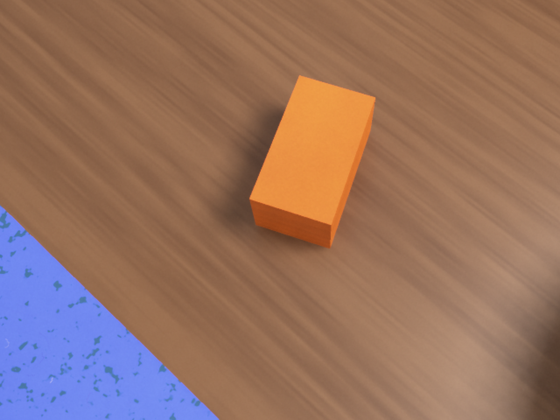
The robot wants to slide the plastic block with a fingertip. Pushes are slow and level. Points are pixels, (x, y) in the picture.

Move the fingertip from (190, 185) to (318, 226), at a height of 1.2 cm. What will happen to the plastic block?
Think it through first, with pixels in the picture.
In the picture, it goes mostly right.
The center of mass is at (314, 162).
The push's line passes below the center of mass.
Pushing right, below the center of mass, turns it counterclockwise.
Answer: It slides, and turns counterclockwise by about 40° (seen from above).
